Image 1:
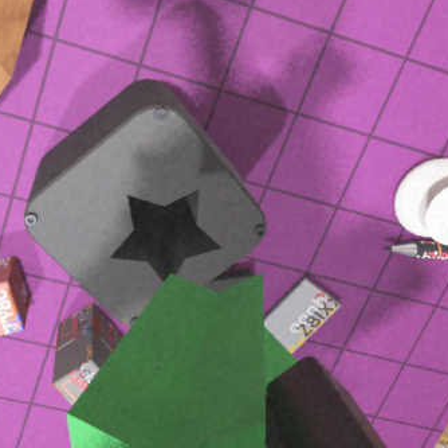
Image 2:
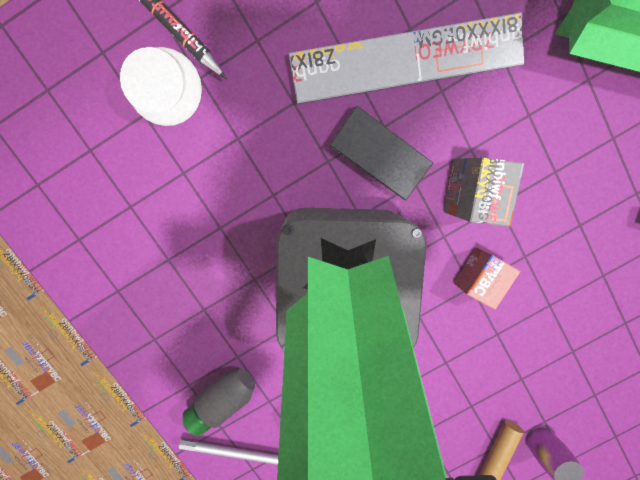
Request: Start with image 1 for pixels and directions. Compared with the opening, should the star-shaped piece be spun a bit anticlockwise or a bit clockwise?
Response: clockwise
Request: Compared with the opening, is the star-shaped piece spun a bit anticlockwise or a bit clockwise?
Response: anticlockwise
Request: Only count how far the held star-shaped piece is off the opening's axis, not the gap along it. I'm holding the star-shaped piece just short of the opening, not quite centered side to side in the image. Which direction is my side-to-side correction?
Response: Leftward.
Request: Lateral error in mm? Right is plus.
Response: 8 mm
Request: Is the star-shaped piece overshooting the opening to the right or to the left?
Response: right
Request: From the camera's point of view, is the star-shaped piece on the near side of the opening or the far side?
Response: The far side.
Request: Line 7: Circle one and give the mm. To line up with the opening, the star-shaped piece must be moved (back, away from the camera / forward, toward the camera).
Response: Forward, toward the camera, 5 mm
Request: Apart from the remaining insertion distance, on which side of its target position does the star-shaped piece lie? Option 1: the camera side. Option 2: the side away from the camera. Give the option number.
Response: 2
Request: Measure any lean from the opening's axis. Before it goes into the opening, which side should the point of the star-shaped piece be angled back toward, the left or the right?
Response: It should be angled back toward the left.
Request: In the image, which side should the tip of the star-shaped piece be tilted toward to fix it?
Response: Left
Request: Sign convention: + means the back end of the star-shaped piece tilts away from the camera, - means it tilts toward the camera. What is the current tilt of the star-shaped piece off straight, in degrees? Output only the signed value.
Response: -23
